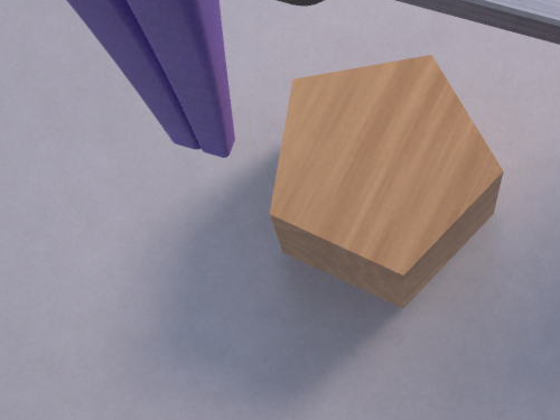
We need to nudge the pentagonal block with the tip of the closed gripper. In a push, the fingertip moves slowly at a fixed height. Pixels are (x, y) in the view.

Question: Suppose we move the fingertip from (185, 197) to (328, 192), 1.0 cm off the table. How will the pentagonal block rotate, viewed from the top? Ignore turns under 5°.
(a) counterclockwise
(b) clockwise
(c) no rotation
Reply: c
